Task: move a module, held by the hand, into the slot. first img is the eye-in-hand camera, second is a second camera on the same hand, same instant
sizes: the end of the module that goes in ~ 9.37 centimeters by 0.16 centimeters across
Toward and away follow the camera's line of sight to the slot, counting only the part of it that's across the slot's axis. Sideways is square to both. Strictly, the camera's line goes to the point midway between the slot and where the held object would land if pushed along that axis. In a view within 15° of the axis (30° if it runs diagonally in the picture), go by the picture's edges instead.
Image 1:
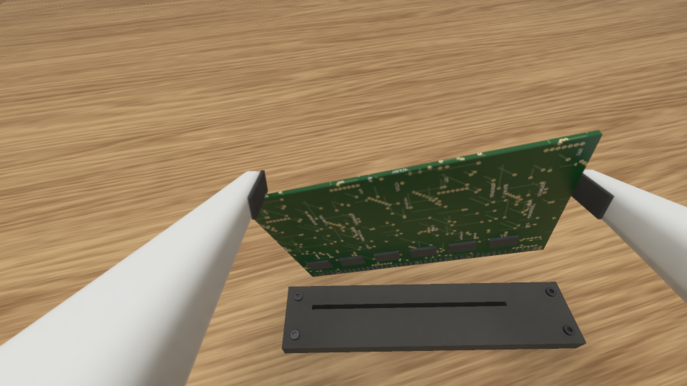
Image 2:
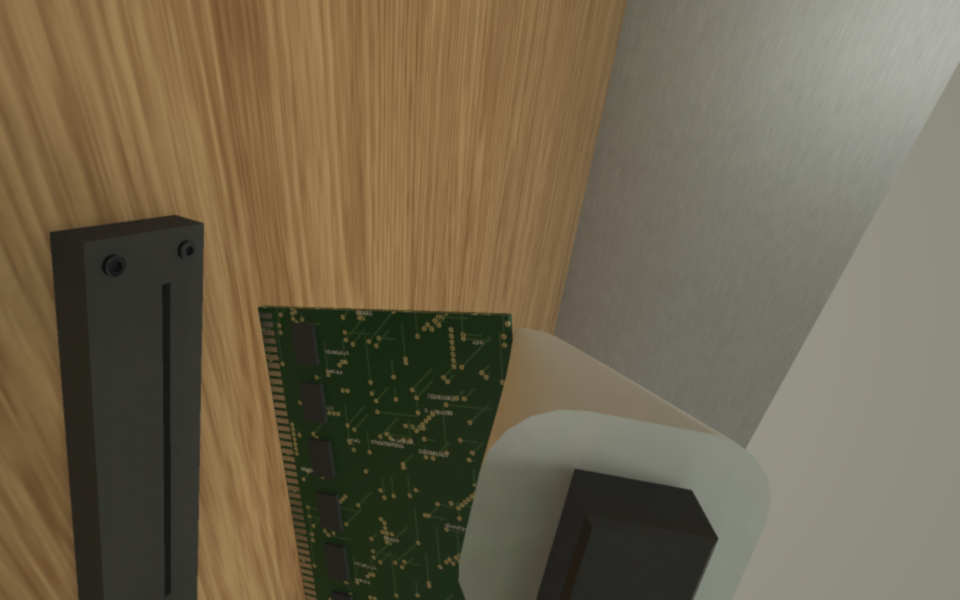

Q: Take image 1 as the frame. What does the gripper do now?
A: Tilt the module's rear end 12° right and 11° farther from the camera, pivoting on its leading end. Move the module 3 mm right and 5 mm closer to the camera. Then push it straight in.
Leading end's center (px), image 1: (418,262)
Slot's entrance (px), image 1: (409,305)
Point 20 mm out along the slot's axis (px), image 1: (416,288)
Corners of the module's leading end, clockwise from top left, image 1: (318,273), (534,247), (536,250), (317,276)
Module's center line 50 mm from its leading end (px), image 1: (400,195)
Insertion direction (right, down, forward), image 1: [0.01, 0.65, 0.76]
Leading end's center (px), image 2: (289,488)
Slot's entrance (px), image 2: (167,457)
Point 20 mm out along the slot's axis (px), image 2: (231,484)
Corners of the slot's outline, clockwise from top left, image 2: (162,292), (170,290), (171,587), (164,593)
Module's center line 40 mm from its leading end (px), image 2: (431,515)
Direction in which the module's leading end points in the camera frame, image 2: [-0.93, -0.02, 0.38]
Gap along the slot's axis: 32 mm
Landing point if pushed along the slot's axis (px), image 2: (185,444)
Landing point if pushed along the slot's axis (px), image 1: (406,293)
